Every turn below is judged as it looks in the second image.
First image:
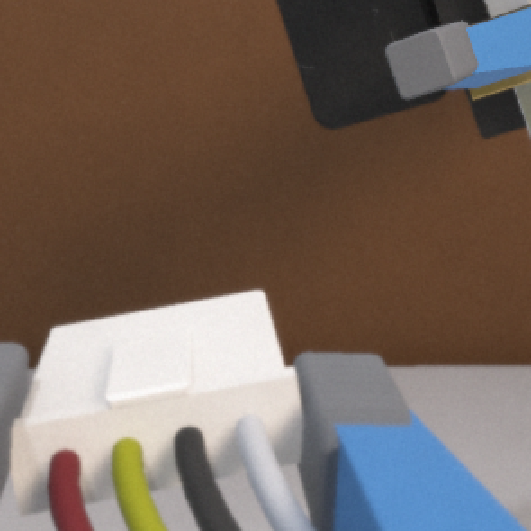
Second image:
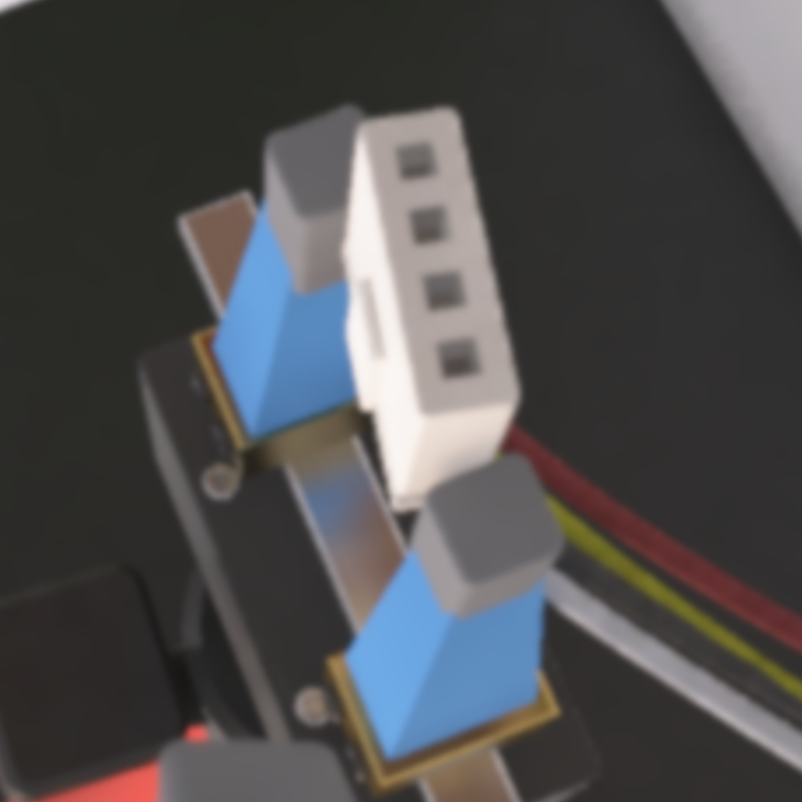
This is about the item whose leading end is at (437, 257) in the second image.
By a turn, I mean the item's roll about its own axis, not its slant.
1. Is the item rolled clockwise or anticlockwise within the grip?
Clockwise

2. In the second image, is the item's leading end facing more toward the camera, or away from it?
Toward

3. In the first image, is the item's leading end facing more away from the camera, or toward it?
Away

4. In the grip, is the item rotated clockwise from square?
Yes
